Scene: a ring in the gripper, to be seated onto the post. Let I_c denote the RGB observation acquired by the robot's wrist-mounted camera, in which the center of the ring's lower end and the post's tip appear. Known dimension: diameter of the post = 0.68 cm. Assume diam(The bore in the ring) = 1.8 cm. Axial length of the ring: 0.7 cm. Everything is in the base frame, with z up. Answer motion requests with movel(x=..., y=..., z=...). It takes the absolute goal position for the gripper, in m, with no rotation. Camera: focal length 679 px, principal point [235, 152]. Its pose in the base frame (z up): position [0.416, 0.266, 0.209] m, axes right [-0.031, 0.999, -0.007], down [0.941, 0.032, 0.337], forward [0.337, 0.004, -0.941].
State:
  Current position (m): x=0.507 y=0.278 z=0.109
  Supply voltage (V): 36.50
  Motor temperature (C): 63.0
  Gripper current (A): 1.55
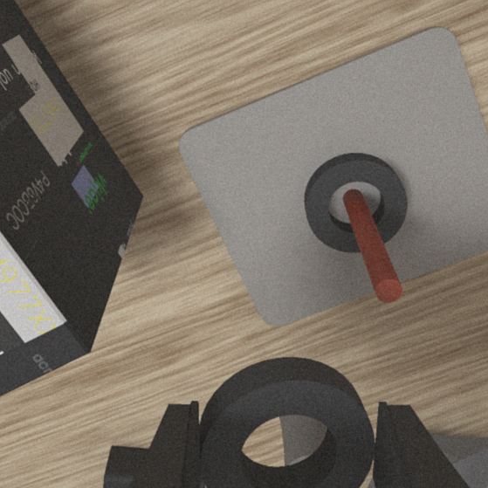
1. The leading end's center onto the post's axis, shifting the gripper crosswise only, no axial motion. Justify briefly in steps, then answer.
Now at x=0.507 y=0.278 z=0.109
Move by x=-0.006 y=0.029 z=0.000
x: 0.507 - 0.006 = 0.501
y: 0.278 + 0.029 = 0.307
z: 0.109 + 0.000 = 0.109
=> movel(x=0.501, y=0.307, z=0.109)
